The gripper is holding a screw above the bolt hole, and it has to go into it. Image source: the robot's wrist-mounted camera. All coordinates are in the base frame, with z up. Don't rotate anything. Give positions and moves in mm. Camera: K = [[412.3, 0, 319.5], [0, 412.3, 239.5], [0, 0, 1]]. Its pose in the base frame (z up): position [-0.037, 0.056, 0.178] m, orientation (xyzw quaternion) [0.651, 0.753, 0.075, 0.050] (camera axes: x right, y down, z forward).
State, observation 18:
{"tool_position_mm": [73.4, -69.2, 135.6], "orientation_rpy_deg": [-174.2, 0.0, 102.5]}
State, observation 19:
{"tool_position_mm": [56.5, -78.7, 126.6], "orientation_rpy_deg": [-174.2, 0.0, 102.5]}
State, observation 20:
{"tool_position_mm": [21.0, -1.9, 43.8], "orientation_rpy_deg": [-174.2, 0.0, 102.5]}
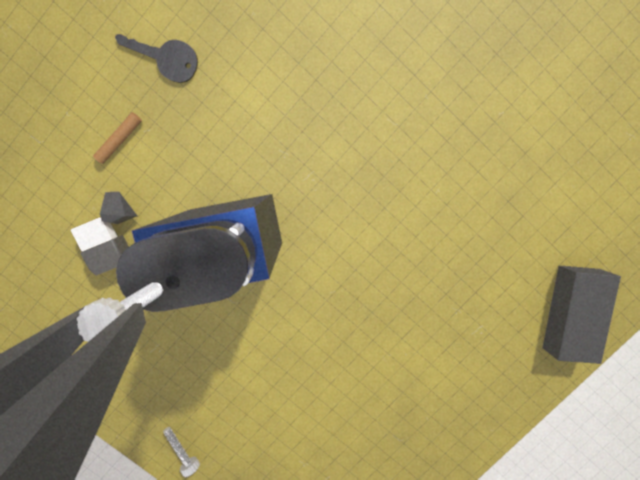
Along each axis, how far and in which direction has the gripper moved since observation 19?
[-35.5, 76.8, -82.8]
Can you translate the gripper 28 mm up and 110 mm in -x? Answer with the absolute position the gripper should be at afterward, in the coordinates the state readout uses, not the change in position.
[-89.0, -1.9, 71.8]
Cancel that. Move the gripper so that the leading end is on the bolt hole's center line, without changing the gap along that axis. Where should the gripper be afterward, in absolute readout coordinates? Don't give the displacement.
[20.2, 1.8, 43.8]
